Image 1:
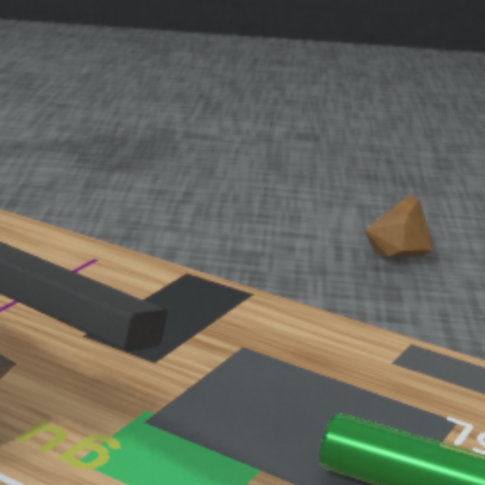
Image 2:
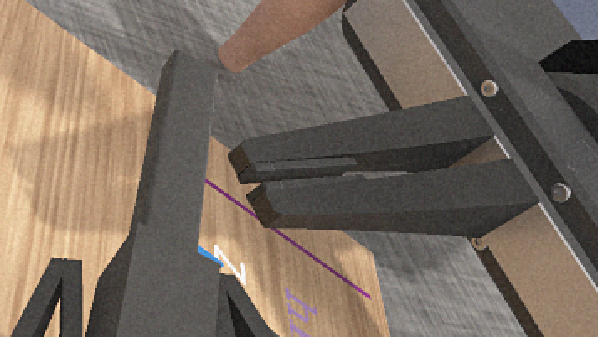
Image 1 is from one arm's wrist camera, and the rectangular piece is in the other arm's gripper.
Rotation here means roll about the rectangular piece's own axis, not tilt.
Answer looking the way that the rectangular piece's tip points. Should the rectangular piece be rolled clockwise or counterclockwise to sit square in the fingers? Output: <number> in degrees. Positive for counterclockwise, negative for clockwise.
20
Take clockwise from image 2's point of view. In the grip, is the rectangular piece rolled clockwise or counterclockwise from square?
clockwise
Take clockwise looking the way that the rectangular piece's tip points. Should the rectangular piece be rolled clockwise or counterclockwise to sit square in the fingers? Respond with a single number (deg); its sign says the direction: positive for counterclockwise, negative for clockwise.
20
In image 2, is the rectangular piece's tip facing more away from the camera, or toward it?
away
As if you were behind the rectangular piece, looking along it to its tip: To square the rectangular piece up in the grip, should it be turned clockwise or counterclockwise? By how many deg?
counterclockwise, 20 degrees
